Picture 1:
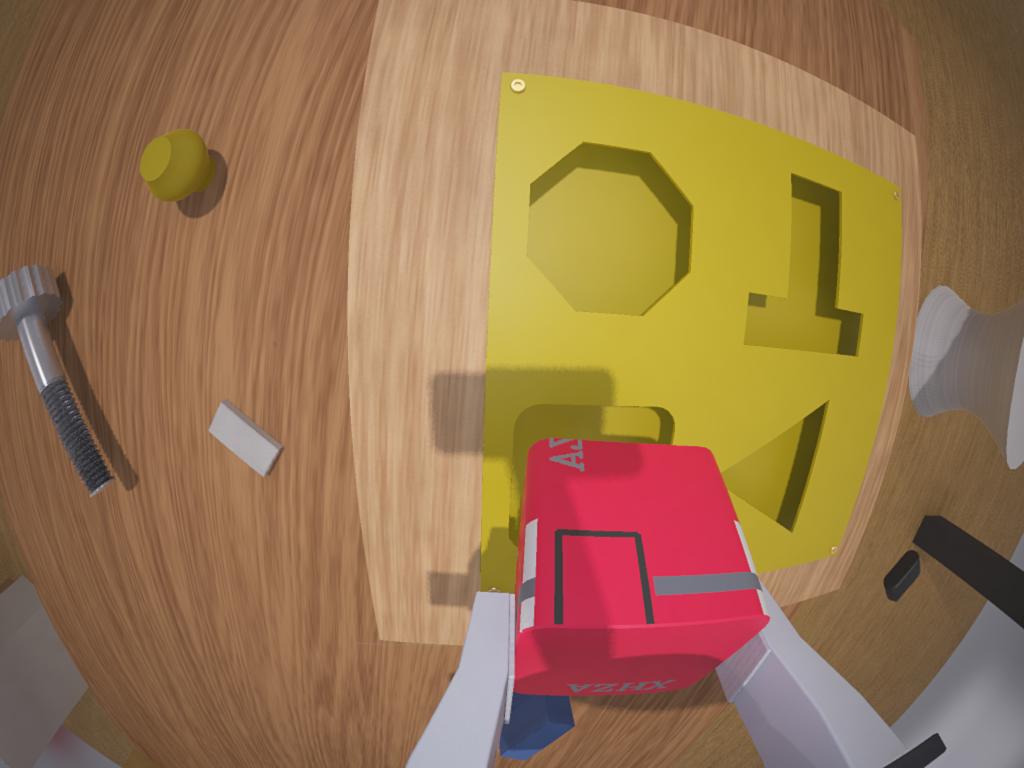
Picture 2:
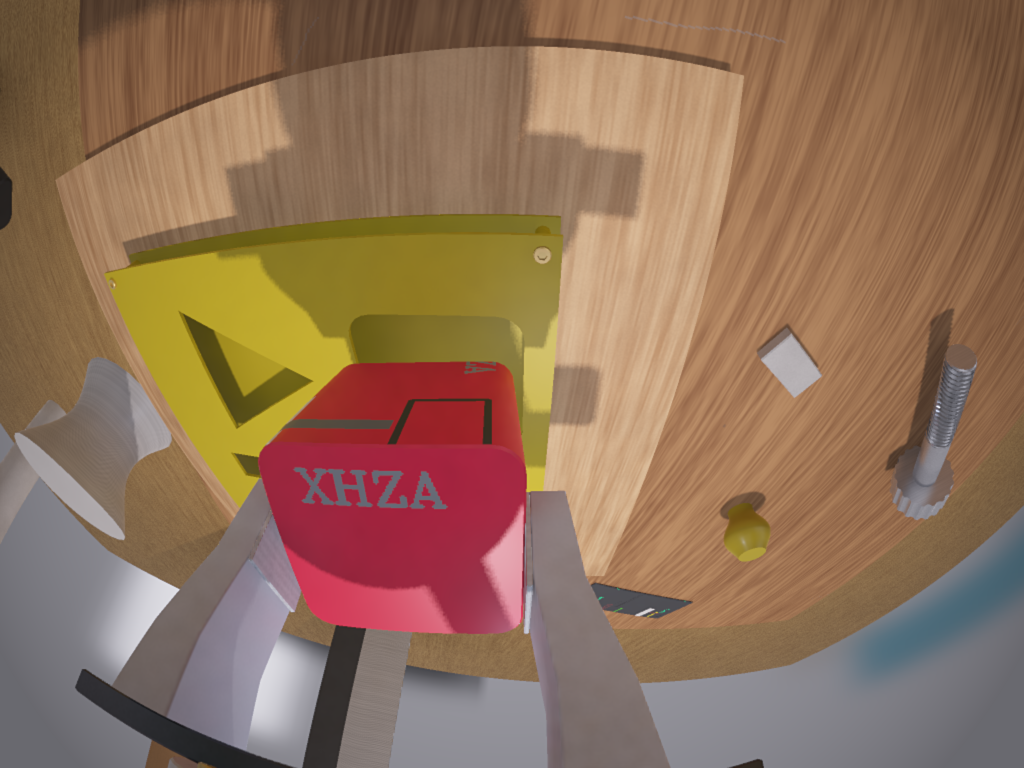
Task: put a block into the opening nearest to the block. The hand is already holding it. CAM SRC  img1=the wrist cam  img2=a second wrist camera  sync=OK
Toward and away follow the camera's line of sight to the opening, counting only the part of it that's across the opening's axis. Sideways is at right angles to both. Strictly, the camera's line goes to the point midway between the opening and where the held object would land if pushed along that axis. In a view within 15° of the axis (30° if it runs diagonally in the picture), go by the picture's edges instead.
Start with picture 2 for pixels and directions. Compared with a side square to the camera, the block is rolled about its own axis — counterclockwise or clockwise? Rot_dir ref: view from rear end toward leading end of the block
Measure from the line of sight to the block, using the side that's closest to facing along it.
Counterclockwise
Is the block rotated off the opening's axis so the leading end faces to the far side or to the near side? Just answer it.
Far side
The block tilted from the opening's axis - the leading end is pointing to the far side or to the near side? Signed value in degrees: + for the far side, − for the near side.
22
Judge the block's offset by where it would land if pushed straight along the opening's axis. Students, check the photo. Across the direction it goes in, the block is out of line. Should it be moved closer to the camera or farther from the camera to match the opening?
Closer
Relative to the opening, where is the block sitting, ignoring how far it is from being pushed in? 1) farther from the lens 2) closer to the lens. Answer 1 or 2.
1
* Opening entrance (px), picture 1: (592, 483)
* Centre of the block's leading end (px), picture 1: (609, 506)
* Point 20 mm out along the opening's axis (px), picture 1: (606, 510)
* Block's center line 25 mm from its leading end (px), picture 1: (617, 574)
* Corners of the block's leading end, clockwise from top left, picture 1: (529, 434), (719, 445), (664, 554), (517, 549)
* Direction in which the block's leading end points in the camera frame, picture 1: [0.06, -0.56, 0.83]
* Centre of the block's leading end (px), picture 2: (427, 444)
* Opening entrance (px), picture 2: (439, 387)
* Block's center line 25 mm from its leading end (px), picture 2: (415, 487)
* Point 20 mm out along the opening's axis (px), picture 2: (427, 428)
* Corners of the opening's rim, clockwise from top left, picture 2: (343, 314), (524, 317), (521, 447), (378, 438)
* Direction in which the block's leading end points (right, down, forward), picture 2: [-0.04, -0.34, 0.94]
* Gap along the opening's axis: 0.023 m
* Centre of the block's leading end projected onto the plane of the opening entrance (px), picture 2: (441, 395)
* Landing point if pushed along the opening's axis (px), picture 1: (592, 474)
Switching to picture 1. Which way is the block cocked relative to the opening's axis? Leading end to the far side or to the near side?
Near side
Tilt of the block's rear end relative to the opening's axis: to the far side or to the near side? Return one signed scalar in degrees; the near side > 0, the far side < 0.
-15
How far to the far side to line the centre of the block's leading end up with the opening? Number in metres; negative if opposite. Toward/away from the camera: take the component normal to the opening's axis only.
0.003
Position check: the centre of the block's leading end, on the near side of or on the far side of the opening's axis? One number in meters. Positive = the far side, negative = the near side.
-0.003
